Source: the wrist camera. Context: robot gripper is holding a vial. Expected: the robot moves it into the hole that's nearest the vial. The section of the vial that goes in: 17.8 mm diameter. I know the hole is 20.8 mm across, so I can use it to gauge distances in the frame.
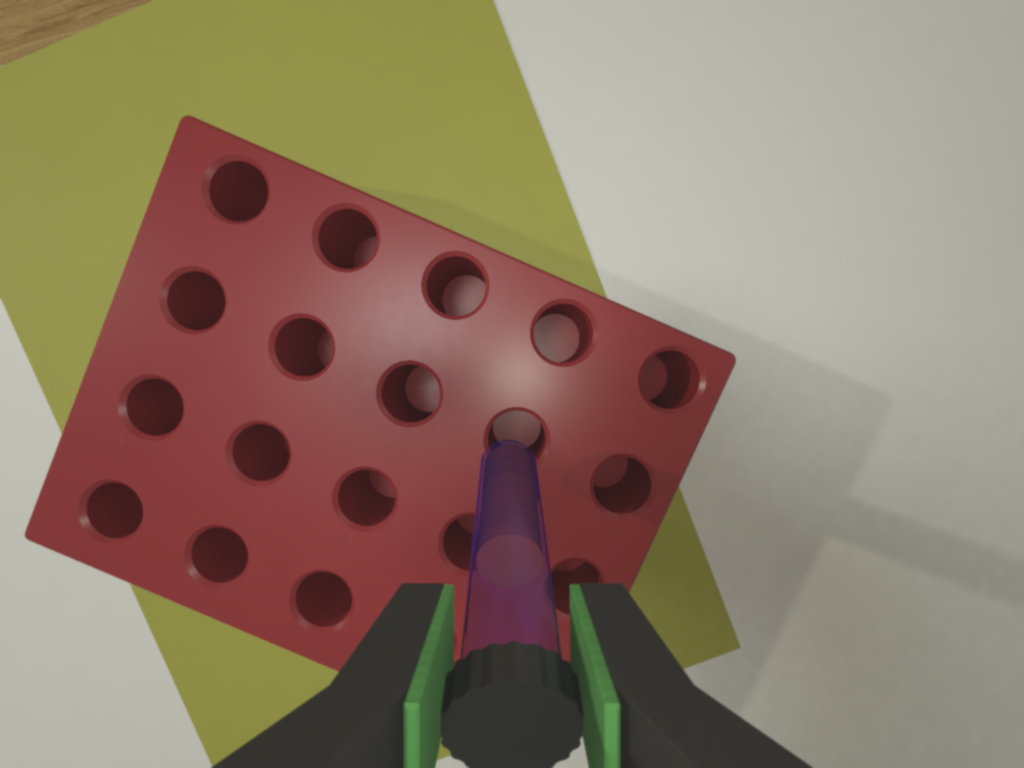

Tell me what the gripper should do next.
Tilt the vial's tail end 18 degrees up in the image, pivoting on its tip. Move the vial 2.7 mm right and 4.8 mm up in the image. Then push it straight in.
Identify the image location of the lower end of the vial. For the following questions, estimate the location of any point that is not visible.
x=508, y=462
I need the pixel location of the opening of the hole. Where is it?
x=516, y=440
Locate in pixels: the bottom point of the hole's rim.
x=516, y=469
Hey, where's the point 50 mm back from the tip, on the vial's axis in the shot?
x=510, y=589
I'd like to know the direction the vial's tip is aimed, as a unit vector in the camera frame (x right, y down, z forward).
[-0.02, -0.35, 0.94]
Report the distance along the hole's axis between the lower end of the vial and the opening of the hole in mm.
Can't tell exactly when looking along the axis: probably 2 to 18 mm. A look from the side would settle it.
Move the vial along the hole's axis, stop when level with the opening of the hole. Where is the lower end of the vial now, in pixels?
x=509, y=453
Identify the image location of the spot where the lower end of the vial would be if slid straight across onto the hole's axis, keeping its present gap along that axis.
x=516, y=448
